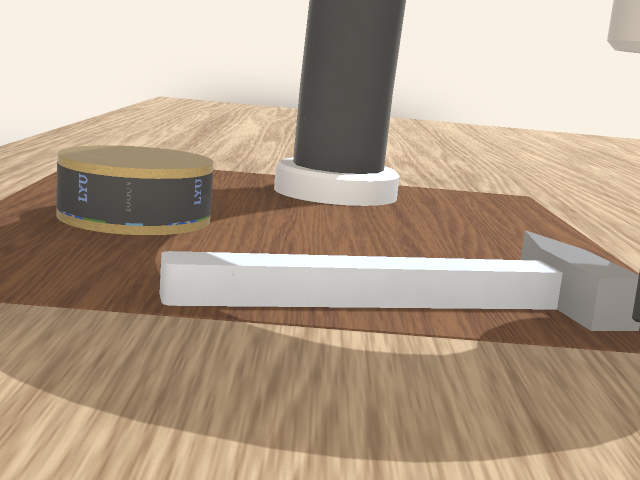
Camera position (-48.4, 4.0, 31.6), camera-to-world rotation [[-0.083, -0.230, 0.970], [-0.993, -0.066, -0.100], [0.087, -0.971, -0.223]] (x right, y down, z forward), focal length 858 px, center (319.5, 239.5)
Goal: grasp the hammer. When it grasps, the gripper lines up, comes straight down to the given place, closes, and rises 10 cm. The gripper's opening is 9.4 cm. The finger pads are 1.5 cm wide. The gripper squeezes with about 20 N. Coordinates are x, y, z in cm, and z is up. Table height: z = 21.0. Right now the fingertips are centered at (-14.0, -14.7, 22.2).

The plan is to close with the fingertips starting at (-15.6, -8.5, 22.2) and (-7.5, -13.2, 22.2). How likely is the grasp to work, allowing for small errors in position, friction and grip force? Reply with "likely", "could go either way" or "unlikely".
could go either way
